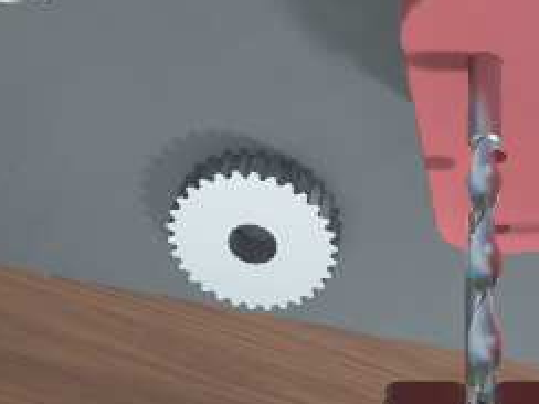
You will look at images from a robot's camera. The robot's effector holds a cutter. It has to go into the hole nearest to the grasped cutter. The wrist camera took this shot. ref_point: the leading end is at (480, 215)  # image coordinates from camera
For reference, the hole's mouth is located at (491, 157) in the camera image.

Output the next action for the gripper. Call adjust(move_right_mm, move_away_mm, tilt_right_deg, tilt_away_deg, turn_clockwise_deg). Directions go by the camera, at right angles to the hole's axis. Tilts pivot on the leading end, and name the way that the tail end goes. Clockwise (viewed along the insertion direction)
adjust(2.0, -1.8, 0, 0, 0)
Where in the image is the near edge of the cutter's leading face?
(480, 210)
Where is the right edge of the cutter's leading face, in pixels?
(491, 215)
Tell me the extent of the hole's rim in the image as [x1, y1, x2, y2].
[476, 149, 506, 164]
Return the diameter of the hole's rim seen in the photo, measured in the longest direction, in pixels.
30 px
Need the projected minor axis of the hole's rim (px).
15 px
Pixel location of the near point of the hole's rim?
(491, 149)
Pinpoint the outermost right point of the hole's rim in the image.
(506, 157)
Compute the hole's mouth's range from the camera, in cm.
19.5 cm
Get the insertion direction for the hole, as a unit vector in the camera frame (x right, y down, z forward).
[0.00, -0.95, 0.30]
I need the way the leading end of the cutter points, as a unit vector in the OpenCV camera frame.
[0.00, -0.95, 0.31]
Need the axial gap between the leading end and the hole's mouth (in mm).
10 mm
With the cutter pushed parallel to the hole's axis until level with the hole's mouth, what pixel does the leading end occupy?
(480, 162)
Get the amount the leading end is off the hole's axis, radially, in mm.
3 mm
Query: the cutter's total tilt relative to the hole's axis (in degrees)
0°
